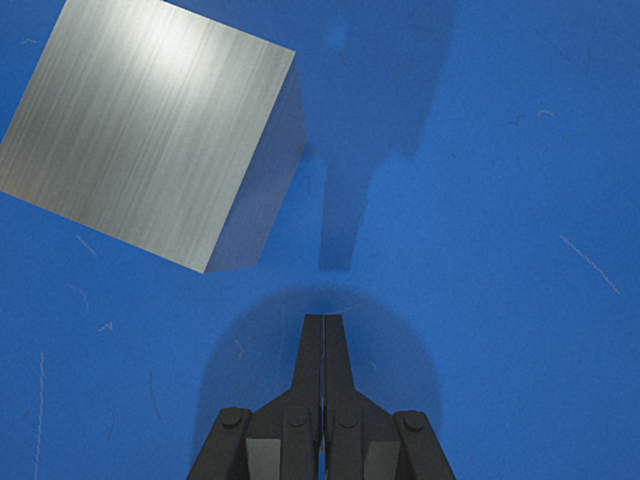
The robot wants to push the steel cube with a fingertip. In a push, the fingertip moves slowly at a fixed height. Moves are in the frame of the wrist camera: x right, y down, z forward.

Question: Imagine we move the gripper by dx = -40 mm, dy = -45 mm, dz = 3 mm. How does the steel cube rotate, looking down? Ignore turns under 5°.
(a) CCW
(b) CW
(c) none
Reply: b

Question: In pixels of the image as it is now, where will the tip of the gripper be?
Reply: (216, 212)

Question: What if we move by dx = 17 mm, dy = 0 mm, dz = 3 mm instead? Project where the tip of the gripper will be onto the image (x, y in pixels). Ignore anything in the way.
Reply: (368, 333)

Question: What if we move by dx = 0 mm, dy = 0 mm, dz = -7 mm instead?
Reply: (323, 341)

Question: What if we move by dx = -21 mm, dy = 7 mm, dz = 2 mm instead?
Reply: (265, 353)

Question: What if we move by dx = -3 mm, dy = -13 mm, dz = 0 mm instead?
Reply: (316, 298)
